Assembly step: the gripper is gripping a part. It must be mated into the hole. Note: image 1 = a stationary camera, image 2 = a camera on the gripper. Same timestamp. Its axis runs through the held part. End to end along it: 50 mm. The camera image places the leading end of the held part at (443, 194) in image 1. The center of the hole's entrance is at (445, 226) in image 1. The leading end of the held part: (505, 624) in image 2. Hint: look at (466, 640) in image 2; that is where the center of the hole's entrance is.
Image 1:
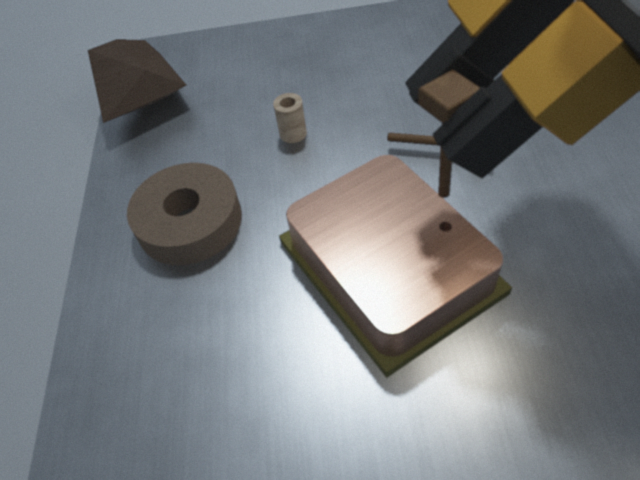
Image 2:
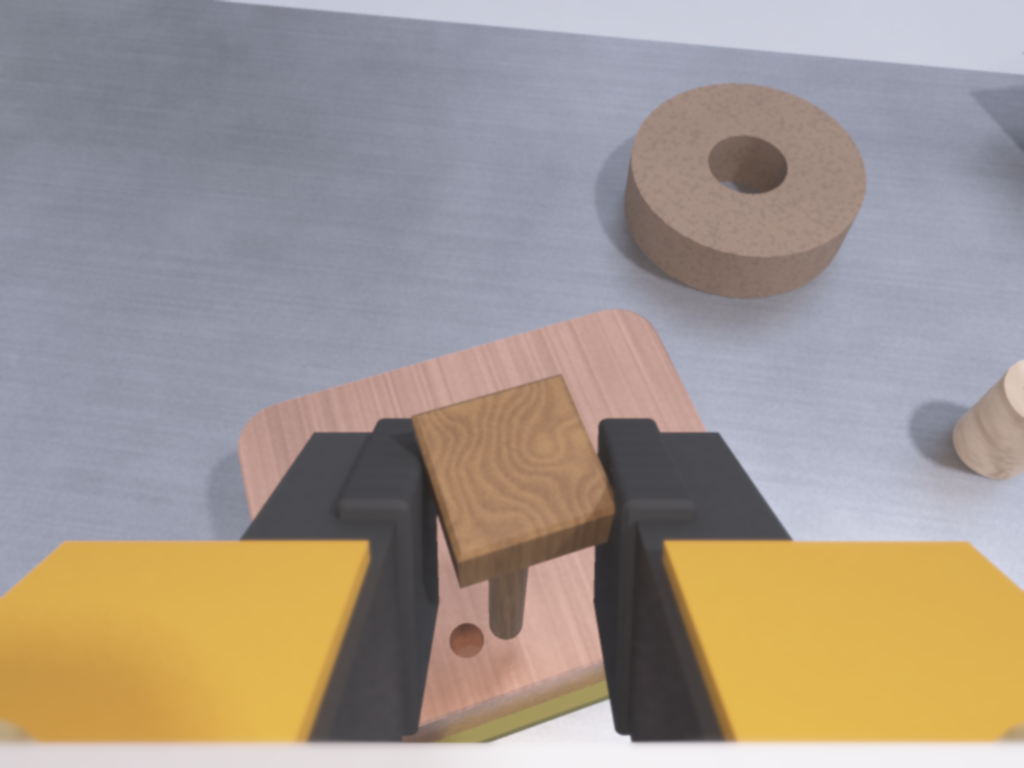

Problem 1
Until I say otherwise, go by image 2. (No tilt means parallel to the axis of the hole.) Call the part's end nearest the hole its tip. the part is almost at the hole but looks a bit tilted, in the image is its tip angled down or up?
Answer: its tip is angled down.
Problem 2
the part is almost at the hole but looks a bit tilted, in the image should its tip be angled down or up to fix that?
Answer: its tip should be angled up.
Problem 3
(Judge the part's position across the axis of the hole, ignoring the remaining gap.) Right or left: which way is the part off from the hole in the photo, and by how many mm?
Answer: Right, 6.0 mm
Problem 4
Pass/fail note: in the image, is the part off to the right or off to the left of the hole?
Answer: Off to the right
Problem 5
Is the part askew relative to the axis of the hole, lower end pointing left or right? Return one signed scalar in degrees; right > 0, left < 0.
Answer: -1
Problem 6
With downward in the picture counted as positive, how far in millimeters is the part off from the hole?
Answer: +0.7 mm
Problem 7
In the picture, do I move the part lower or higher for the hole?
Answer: Move it higher in the picture.
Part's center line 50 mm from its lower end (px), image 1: (450, 89)
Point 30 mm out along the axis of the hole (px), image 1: (452, 174)
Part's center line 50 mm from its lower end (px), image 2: (513, 461)
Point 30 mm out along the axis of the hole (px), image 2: (454, 581)
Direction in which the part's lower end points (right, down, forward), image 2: [-0.02, 0.52, 0.85]
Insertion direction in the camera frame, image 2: [0.00, 0.49, 0.87]
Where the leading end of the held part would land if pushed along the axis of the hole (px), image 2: (506, 645)
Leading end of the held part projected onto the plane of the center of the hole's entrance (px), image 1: (441, 215)
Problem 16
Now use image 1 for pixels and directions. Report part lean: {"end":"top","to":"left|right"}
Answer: {"end":"top","to":"left"}
